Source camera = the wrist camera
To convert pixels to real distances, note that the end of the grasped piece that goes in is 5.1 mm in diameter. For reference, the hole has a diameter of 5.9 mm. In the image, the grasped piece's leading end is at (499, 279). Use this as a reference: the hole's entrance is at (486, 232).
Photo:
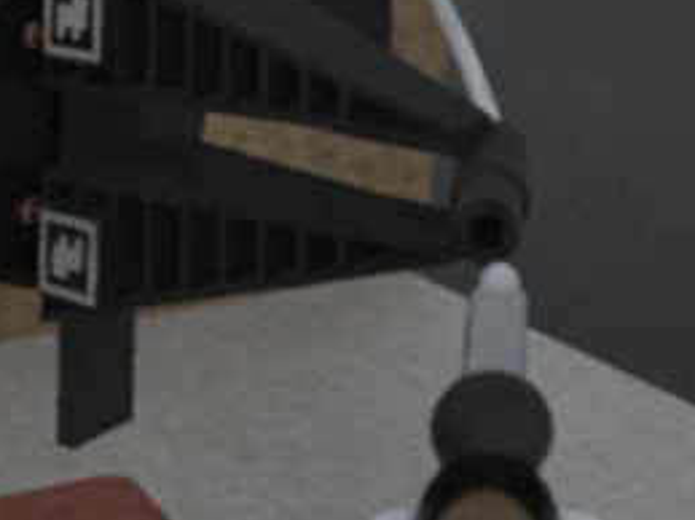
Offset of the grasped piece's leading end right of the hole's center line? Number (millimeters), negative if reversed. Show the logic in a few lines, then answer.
Tip at (499, 279), hole at (486, 232)
Gap along the axis ≈ 21.8 mm
Pushed straight in, it lands at (503, 224)
Its miss has a component of 16.1 px right
Scale that way ≈ 6.57 px/mm
Offset = 16.1 / 6.57 = 2.5 mm
So: +2.5
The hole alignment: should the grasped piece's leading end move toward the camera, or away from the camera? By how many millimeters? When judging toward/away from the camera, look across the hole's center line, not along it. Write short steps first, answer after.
Tip at (499, 279), hole at (486, 232)
Gap along the axis ≈ 21.8 mm
Pushed straight in, it lands at (503, 224)
Its miss has a component of 9.3 px toward the camera
Scale that way ≈ 6.59 px/mm
Offset = 9.3 / 6.59 = 1.4 mm
So: away, 1.4 mm
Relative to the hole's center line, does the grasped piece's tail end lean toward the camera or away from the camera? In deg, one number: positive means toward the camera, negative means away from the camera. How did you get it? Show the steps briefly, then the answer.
If it were straight, the grasped piece would be seen about 21° from end-on
It's seen about 24° from end-on
Its tail end leans 24 - 21 = 3° away from the camera, so its tip points toward the camera
So: -3
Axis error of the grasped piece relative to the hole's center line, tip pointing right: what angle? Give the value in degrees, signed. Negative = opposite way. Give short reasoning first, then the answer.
Tip at (499, 279)
50 mm back along its center line: (488, 496)
If it were straight, that would be at (487, 468)
The difference has a component of 2.4 px right
At about 10.01 px/mm, that's 2.4 / 10.01 = 0.2 mm
Its tail end leans asin(0.2 / 50) = 0° that way
So: 0
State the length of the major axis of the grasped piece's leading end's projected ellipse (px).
31 px
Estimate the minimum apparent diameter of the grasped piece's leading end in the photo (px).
30 px
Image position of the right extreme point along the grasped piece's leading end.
(515, 280)
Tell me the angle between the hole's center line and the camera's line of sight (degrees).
19 degrees
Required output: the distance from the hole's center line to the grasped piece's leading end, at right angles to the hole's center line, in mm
2.8 mm
